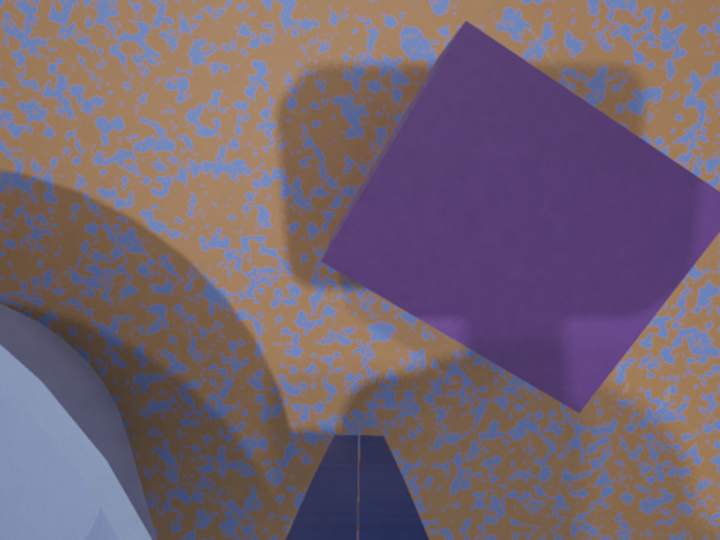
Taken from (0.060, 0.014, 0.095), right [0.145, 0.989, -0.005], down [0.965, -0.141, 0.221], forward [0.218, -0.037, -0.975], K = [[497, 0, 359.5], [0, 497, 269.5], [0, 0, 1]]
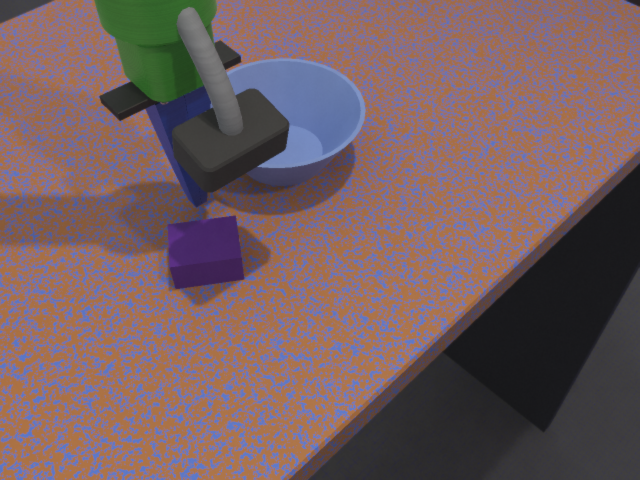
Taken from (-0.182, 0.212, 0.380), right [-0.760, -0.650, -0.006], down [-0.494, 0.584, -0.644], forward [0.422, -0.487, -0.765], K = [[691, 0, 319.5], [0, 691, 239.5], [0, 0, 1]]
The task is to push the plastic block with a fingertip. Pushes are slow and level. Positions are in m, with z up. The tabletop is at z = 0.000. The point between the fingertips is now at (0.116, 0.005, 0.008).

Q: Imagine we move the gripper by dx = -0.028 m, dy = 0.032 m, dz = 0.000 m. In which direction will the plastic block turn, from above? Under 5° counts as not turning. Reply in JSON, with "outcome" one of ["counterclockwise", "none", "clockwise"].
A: {"outcome": "counterclockwise"}
